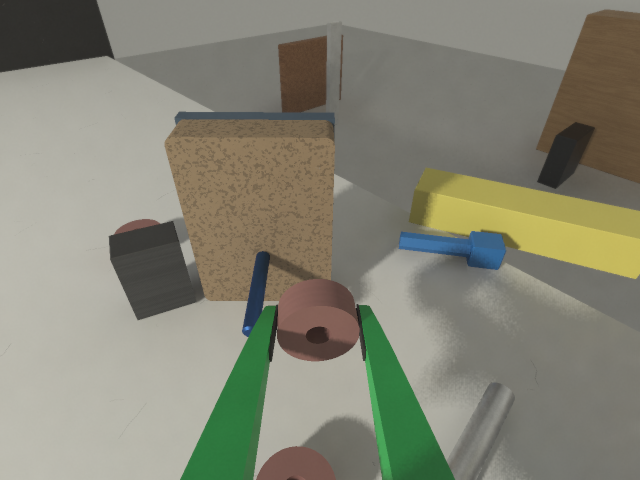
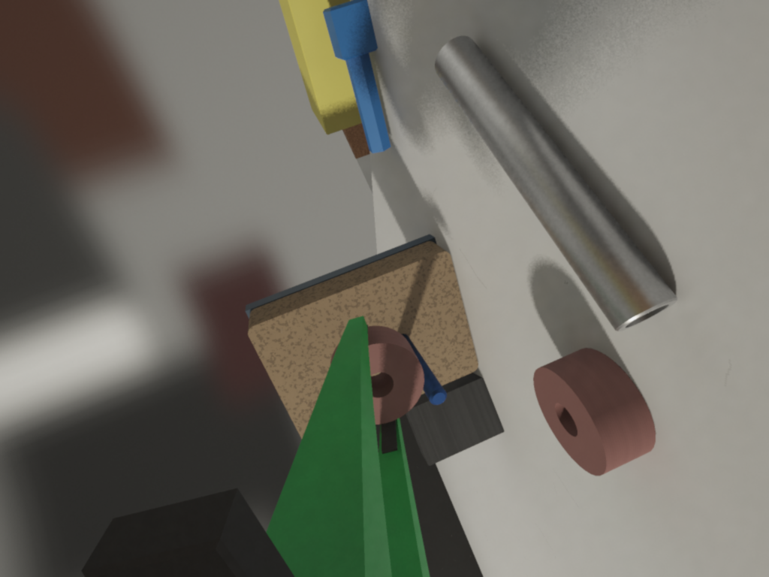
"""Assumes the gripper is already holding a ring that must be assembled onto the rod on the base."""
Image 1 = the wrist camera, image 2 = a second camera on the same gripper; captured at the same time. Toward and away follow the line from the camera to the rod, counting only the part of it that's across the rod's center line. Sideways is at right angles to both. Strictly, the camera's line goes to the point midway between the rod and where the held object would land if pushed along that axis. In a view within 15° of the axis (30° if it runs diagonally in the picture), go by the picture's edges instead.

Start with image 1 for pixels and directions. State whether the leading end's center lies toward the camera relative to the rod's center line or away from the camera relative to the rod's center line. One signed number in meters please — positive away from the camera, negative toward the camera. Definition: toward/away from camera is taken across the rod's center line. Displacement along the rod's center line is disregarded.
-0.025
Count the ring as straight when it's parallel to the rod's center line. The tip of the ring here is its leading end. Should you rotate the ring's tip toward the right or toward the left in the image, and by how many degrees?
Toward the right, 3°
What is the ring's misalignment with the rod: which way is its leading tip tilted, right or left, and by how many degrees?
Left, 3 degrees
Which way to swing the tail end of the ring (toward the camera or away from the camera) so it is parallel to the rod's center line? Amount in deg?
3 deg away
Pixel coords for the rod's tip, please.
[250, 333]
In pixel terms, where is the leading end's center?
[316, 307]
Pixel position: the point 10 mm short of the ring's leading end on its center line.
[317, 324]
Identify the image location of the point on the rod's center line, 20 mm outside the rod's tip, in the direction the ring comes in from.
[244, 371]
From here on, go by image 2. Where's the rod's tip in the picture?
[439, 398]
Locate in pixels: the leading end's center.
[372, 364]
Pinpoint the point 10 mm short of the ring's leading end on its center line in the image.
[376, 377]
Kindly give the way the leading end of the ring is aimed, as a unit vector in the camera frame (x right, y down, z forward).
[-0.19, -0.32, 0.93]
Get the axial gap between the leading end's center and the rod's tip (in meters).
0.003
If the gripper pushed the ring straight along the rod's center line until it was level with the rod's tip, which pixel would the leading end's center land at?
[370, 360]
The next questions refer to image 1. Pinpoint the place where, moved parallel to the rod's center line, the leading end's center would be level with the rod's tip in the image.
[316, 302]
